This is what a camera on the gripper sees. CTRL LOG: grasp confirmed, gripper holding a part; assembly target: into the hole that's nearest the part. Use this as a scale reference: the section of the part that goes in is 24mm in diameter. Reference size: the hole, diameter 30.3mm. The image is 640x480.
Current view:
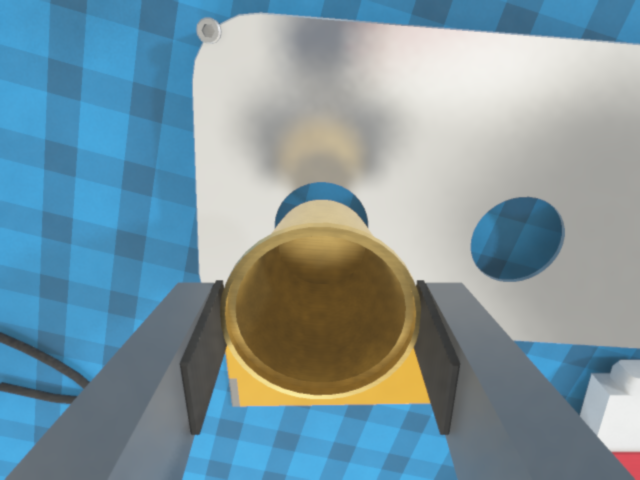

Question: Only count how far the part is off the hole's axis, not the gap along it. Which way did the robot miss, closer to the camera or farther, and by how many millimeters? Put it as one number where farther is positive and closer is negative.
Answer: -6.8 mm
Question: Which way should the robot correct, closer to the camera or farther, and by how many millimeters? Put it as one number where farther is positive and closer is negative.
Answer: +6.8 mm
